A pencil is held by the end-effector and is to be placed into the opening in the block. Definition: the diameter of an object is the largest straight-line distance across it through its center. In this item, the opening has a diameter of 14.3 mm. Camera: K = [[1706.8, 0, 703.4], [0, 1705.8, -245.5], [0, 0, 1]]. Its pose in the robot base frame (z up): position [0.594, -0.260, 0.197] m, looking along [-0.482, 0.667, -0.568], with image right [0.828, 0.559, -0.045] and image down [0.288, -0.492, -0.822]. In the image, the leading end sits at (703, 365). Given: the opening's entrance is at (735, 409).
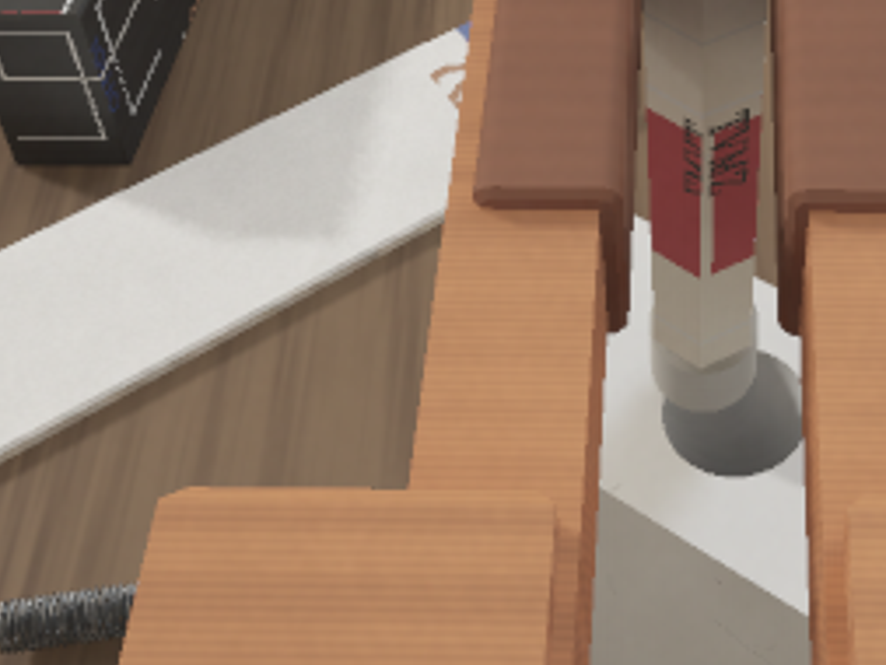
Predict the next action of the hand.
Swing the pencil's upper end 2° left and 9° away from the camera, pivoting on its leading end. Shift the pencil 2.8 mm right and 2.5 mm towards the camera. Then slide it straight in.
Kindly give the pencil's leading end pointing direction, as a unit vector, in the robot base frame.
[-0.13, 0.10, -0.99]
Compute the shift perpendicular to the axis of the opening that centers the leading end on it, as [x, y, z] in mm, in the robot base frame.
[3.8, -0.3, 0.0]
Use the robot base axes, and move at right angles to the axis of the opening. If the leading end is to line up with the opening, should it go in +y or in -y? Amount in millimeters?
-y, 0.3 mm
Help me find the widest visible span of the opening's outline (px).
148 px
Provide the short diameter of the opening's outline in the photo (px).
130 px
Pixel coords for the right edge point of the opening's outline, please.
(809, 404)
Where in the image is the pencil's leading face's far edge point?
(701, 326)
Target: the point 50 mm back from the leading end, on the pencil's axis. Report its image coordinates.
(706, 51)
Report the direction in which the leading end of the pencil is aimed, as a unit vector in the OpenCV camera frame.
[0.00, 0.73, 0.69]
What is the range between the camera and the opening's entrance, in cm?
17.6 cm
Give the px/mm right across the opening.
10.4
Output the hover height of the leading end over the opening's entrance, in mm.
3.7 mm
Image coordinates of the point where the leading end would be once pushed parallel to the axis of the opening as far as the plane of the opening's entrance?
(705, 389)
